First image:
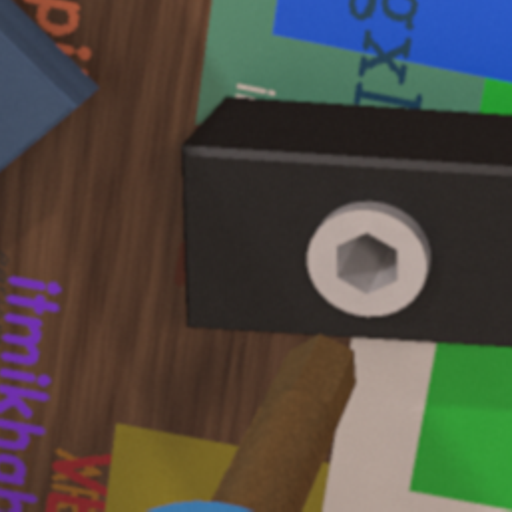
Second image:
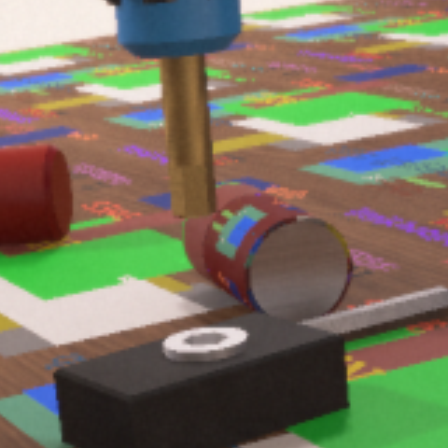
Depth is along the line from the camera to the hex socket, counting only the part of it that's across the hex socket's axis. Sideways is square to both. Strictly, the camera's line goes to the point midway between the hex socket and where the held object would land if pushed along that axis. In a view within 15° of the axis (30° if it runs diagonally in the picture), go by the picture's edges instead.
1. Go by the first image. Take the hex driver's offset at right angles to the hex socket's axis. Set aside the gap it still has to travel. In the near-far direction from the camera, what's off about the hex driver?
It's too near the camera.

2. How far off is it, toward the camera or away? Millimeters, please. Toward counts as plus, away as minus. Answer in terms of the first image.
+3.7 mm

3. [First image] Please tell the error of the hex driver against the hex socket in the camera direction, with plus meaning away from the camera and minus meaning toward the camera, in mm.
-3.7 mm

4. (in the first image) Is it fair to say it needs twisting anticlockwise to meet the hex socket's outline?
No

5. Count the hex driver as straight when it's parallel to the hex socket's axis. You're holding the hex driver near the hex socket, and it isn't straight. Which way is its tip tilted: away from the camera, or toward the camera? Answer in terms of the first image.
away

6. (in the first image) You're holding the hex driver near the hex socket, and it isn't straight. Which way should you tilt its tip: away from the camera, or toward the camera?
toward

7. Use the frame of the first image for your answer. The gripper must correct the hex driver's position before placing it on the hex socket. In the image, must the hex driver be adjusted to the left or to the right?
To the left

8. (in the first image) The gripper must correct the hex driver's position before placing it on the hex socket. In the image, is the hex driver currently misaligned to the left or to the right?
To the right

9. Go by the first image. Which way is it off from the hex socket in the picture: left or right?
Right
